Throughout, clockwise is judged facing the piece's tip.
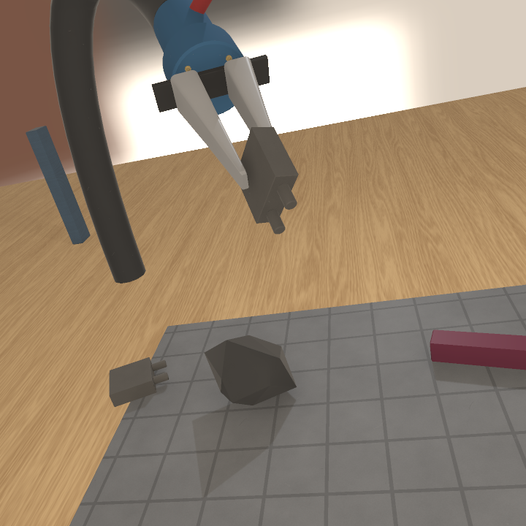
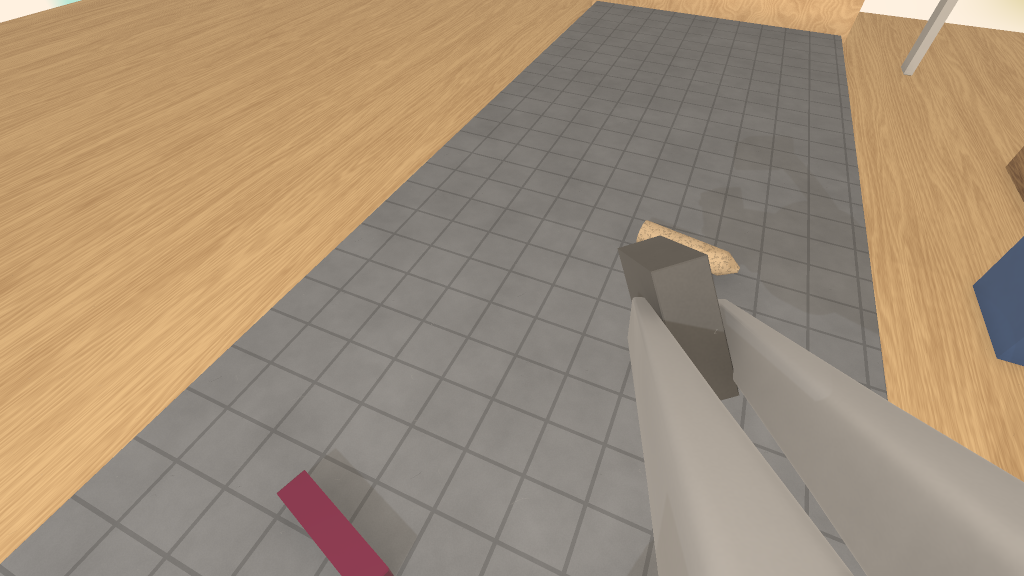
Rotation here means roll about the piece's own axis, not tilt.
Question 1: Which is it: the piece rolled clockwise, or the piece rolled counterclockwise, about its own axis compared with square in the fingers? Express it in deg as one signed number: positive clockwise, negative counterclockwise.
19
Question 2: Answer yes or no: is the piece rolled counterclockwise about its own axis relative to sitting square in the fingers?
No
